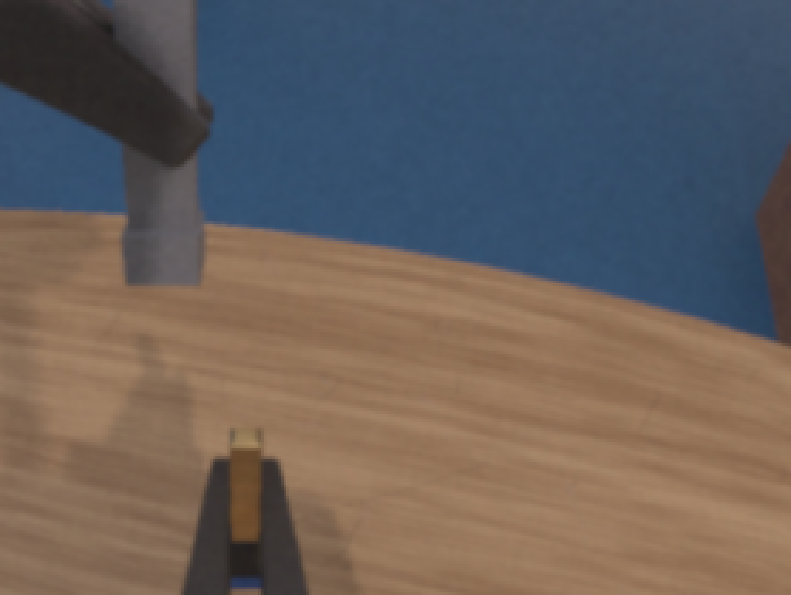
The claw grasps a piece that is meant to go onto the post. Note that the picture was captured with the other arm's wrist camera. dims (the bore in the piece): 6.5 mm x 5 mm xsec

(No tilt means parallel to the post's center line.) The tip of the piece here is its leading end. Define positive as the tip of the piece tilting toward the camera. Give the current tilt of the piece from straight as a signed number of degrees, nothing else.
14
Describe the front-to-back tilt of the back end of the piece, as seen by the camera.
Leaning away from the camera
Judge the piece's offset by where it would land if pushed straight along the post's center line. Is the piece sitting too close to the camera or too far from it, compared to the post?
Too far
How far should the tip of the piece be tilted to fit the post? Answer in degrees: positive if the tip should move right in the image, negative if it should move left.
+2°
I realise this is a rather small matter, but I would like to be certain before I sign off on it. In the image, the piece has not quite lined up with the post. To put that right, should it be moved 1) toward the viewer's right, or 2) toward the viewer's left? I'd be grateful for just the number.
1
